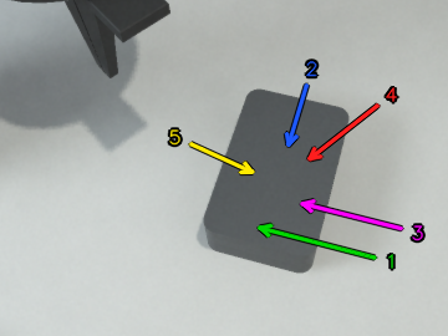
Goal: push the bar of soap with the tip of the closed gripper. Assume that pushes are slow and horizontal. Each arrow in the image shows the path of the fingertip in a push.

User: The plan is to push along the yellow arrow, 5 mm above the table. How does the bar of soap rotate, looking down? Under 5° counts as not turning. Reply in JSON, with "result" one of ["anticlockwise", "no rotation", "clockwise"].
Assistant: {"result": "no rotation"}
